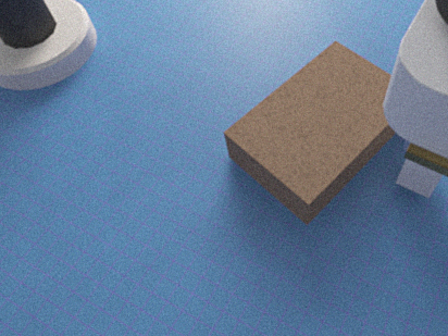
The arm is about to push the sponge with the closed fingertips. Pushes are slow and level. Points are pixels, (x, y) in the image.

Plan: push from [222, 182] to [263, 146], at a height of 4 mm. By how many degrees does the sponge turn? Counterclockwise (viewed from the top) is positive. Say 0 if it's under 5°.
-9
